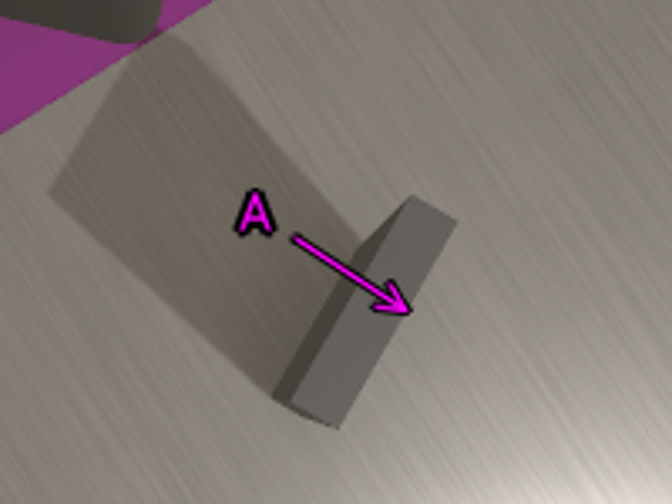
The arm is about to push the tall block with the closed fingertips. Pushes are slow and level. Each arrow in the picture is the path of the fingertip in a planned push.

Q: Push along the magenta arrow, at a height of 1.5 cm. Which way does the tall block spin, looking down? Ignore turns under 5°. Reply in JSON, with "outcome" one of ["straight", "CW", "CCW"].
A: {"outcome": "CW"}
